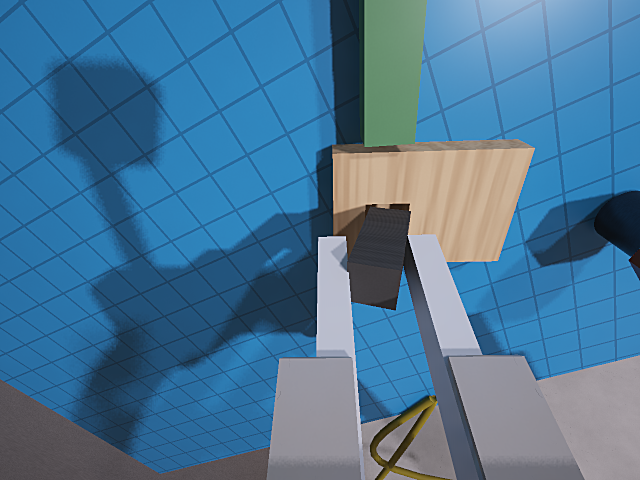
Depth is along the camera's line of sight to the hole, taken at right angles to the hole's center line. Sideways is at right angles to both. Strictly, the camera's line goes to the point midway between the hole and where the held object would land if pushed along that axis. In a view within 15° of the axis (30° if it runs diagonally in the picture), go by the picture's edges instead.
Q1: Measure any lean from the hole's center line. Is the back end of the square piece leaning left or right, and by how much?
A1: Left, 16°

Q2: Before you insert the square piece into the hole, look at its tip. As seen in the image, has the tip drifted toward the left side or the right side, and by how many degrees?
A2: The right side, 16 degrees

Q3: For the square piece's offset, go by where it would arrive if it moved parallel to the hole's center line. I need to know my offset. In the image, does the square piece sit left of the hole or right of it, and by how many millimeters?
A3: Right of it, 0.8 mm

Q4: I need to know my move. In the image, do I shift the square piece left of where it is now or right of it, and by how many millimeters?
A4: Left of it, 0.8 mm

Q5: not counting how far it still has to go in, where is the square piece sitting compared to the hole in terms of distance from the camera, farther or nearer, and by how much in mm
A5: nearer, 1.7 mm

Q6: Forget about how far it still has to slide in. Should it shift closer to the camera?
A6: No

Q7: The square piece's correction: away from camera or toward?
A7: Away from the camera.
